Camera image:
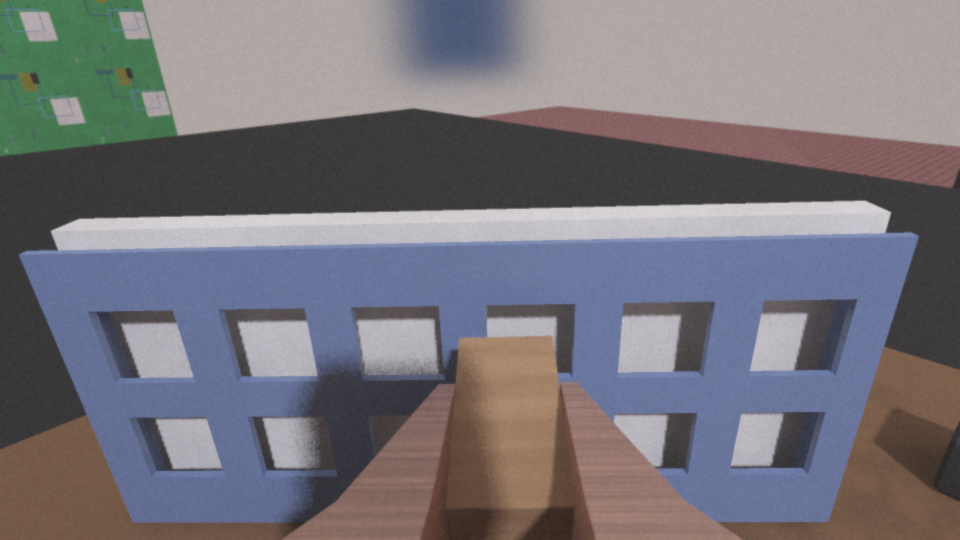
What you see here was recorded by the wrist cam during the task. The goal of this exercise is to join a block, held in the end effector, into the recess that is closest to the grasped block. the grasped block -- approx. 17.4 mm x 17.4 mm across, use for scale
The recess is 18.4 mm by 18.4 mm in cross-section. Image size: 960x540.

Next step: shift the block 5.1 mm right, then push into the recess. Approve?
No. Tilt the block's back end 12° towards the camera, pivoting on its tip. Then make that move, and guide it straight in.

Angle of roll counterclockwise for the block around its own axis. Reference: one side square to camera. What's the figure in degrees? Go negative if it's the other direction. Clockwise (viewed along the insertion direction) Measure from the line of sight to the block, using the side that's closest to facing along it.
0

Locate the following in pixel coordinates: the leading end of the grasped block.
[506, 368]

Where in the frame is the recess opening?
[530, 342]

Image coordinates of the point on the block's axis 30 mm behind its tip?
[510, 517]

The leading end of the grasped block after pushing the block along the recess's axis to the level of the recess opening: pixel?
[506, 343]
